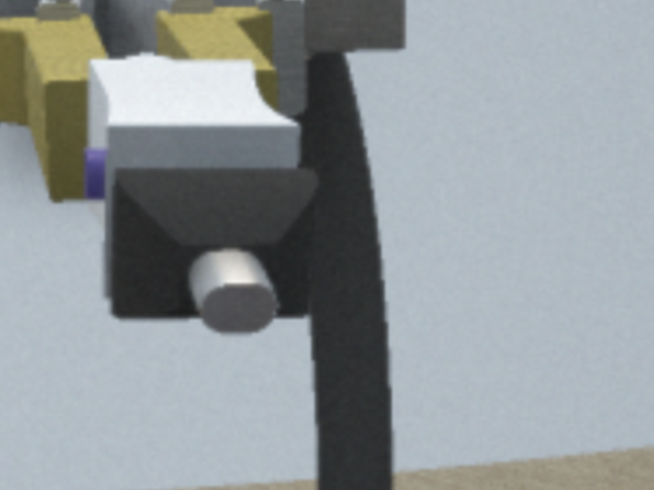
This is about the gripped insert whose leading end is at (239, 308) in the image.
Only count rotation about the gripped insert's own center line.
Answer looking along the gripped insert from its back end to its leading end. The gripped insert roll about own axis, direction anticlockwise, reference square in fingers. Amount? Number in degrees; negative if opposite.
+3
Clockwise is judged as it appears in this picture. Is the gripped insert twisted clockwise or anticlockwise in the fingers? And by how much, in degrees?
3° clockwise
